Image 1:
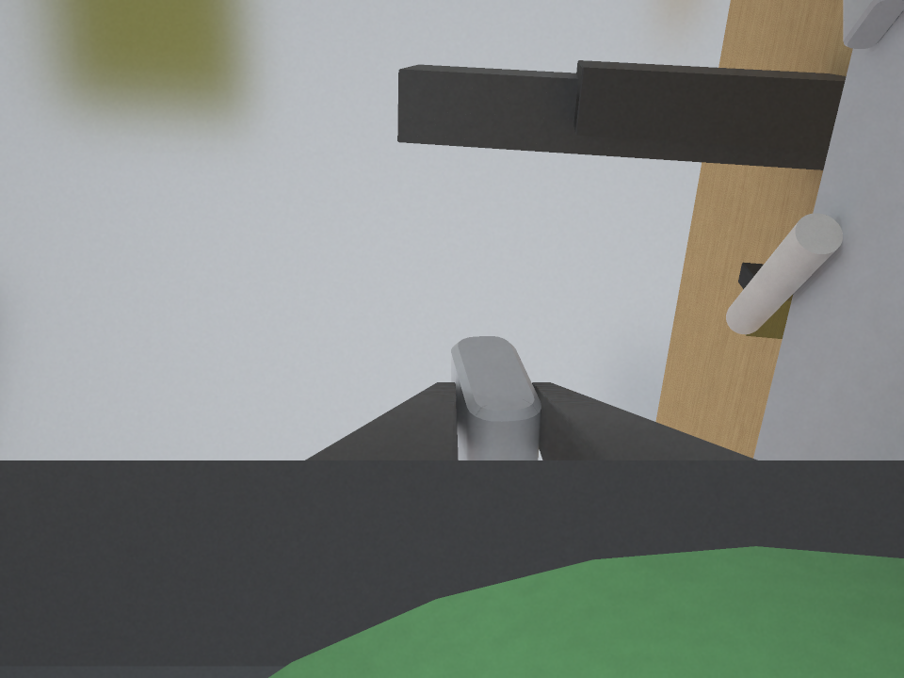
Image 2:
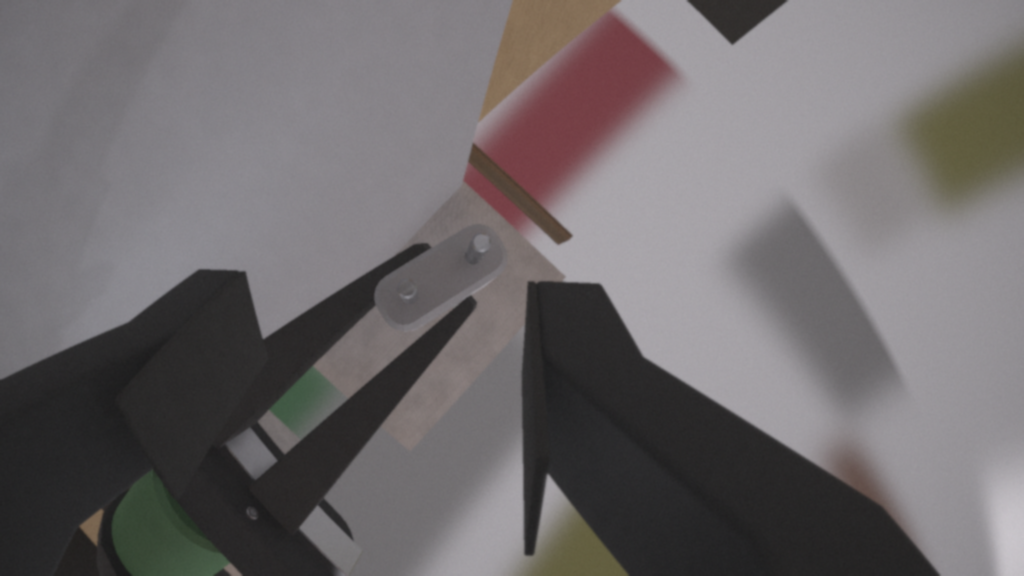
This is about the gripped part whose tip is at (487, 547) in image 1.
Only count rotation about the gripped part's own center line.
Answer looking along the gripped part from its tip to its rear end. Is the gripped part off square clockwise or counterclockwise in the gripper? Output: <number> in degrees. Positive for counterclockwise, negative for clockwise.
-8

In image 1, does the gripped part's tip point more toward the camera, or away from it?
Away
